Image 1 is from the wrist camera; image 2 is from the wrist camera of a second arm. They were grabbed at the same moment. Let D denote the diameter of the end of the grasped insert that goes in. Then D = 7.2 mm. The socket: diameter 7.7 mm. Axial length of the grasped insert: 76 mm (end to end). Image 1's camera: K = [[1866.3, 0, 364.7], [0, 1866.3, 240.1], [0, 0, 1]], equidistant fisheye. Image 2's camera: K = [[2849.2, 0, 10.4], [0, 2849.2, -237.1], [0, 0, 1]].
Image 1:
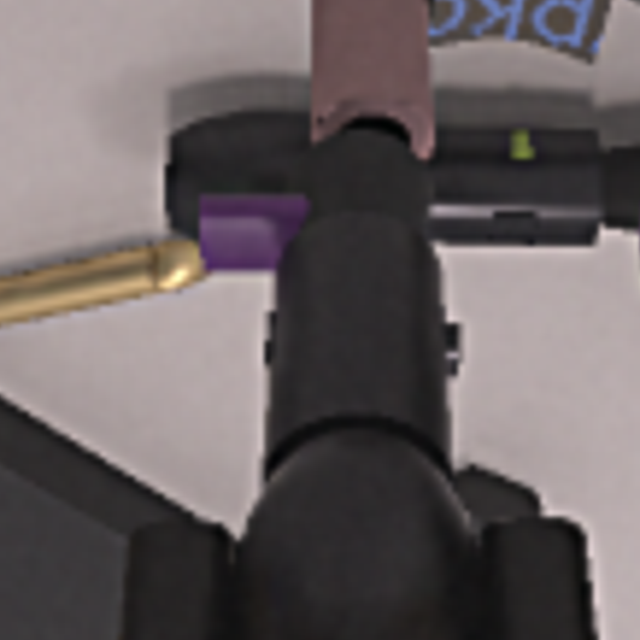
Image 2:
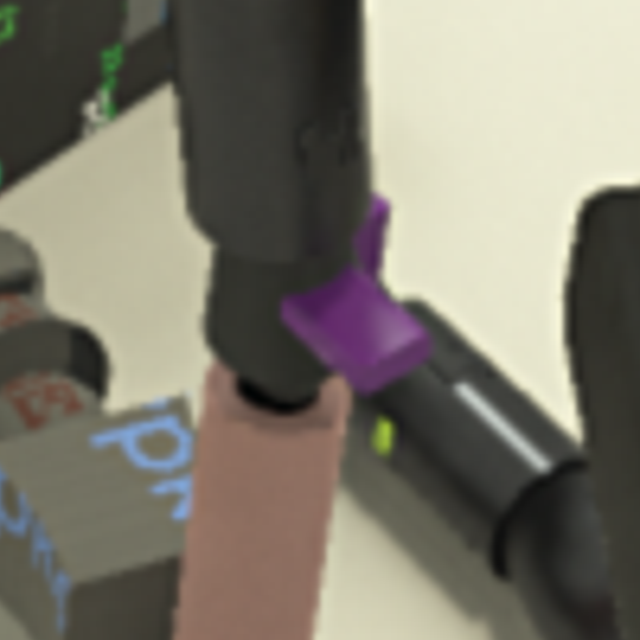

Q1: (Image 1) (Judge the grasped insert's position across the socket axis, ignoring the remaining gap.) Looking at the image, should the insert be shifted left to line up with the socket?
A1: No

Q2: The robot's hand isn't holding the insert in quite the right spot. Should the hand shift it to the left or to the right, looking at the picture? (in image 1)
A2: It should shift it to the right.

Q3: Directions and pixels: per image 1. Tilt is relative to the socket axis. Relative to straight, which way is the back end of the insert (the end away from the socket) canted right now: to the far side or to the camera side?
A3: Camera side

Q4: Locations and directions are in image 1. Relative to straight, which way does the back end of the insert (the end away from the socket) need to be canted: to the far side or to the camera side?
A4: Far side
